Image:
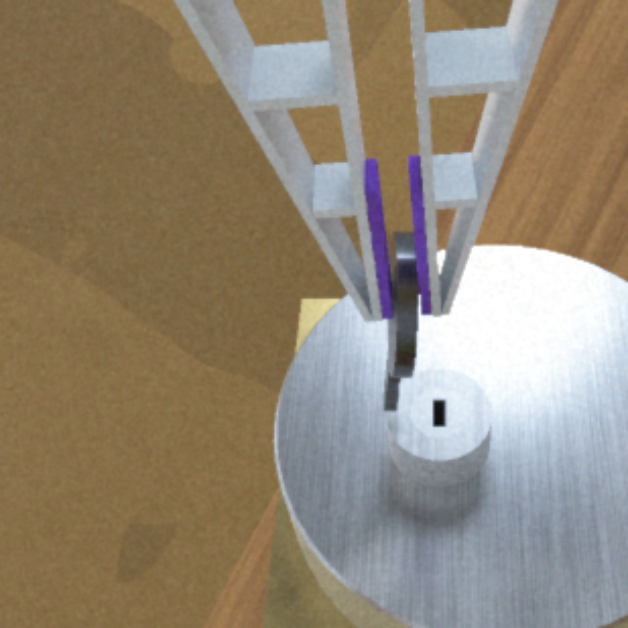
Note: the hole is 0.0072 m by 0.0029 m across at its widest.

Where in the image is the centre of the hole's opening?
(439, 412)
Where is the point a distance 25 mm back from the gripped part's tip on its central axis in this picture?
(397, 344)
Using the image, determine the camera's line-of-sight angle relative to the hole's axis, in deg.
31
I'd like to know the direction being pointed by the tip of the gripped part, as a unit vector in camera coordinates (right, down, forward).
[-0.09, 0.59, 0.80]
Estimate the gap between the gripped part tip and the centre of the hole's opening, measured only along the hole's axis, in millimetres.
2.5
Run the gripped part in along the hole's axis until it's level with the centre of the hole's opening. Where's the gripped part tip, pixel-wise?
(390, 413)
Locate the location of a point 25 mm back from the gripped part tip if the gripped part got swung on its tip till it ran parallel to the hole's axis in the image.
(383, 342)
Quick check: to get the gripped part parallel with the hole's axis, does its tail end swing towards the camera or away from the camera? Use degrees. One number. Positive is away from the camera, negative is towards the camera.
1
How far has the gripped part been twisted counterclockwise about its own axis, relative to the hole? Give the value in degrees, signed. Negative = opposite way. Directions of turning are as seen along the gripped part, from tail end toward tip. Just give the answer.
4
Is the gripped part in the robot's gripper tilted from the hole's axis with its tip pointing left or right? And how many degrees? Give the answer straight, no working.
6° left
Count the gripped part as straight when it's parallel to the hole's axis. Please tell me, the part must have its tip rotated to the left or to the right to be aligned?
To the right.
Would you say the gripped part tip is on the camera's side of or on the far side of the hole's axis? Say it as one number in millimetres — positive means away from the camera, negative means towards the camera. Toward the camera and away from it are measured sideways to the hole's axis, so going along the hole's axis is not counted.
0.6
